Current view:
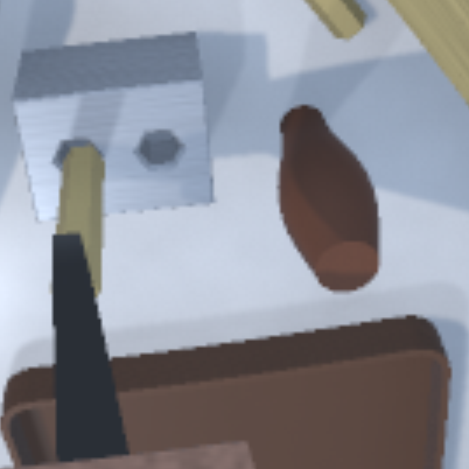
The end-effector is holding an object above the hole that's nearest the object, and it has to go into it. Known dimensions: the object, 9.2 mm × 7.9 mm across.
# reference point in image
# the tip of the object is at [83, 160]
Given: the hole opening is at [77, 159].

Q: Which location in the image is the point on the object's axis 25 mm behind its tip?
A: [79, 227]
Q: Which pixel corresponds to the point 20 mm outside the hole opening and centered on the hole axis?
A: [74, 211]
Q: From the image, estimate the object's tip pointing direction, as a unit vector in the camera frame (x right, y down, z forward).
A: [0.01, -0.53, 0.85]
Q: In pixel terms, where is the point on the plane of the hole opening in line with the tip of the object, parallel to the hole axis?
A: [83, 160]
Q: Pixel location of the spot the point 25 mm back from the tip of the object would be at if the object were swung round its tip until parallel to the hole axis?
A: [79, 227]
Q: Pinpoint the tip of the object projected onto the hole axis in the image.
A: [77, 159]
